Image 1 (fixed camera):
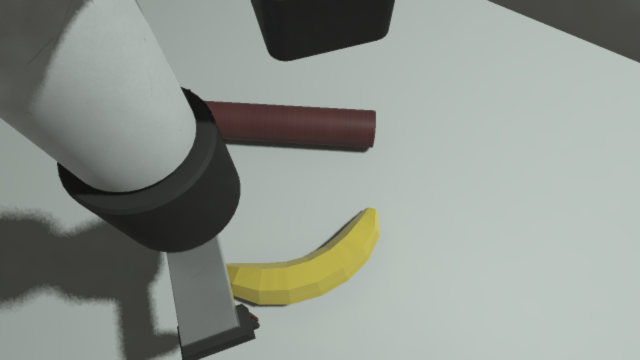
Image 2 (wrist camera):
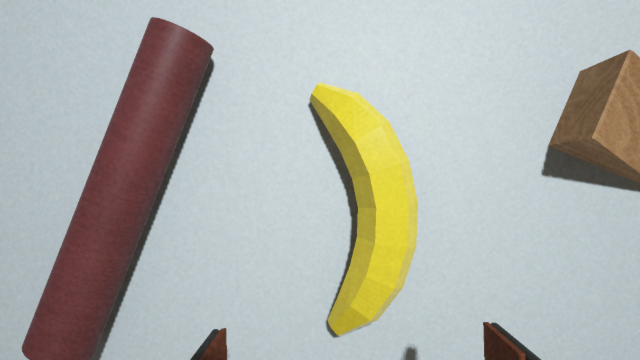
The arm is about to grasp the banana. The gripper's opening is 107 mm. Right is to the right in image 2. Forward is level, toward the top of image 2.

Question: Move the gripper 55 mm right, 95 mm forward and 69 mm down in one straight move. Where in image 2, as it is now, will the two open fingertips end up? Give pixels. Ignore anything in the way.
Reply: (348, 143) and (528, 138)

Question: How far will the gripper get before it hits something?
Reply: About 119 mm
